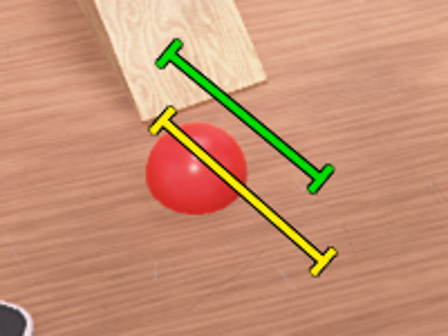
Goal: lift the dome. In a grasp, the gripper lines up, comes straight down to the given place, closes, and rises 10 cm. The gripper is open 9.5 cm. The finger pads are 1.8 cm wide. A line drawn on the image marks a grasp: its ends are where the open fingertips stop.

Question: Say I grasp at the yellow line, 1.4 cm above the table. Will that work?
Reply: No.
